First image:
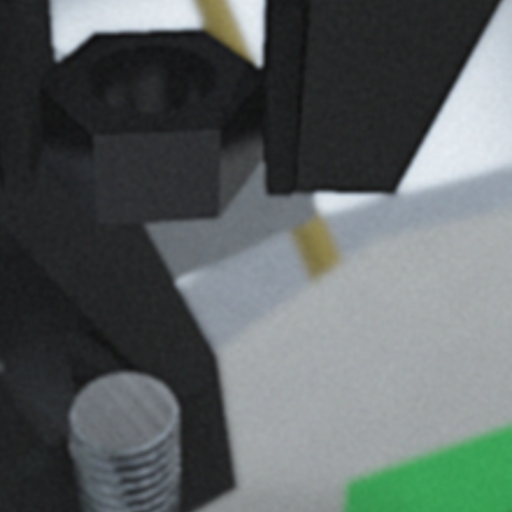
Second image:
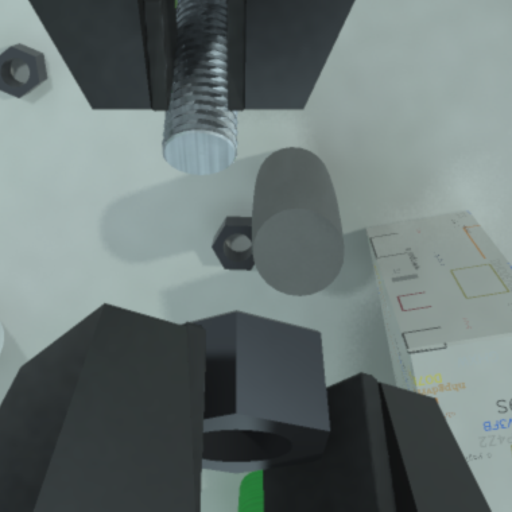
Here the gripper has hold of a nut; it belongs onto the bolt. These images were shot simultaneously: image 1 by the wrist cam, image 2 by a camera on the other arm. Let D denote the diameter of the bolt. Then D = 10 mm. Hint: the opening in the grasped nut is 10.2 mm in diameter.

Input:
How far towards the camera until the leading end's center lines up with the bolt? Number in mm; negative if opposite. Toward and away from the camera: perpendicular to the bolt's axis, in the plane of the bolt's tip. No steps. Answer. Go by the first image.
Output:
3.7
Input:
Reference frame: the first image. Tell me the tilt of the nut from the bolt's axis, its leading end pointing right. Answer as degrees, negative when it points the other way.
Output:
0
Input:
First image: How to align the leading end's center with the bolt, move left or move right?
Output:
left
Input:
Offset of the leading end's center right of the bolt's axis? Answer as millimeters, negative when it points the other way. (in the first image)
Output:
3.4
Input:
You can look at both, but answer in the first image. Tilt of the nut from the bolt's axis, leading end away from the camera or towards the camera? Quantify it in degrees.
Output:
0°
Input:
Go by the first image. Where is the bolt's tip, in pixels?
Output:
(124, 409)
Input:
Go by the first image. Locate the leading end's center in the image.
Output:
(154, 165)
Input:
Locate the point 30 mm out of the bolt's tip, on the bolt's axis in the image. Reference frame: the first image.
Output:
(110, 135)
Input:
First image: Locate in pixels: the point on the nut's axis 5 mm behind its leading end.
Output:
(153, 114)
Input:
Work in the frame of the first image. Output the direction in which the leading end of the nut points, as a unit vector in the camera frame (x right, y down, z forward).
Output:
[-0.01, 0.85, 0.52]
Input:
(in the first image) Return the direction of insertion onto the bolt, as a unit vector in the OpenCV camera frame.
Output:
[-0.01, 0.85, 0.52]
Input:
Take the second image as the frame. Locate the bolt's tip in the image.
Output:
(199, 154)
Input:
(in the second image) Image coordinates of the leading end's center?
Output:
(236, 348)
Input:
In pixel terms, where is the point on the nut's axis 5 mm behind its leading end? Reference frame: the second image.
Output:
(236, 404)
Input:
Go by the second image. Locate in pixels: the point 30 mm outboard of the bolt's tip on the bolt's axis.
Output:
(186, 415)
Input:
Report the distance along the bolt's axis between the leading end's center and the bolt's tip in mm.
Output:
24.5 mm
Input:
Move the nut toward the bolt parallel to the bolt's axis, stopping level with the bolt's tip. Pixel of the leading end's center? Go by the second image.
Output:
(236, 147)
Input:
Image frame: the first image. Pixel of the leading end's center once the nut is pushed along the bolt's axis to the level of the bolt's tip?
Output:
(159, 378)
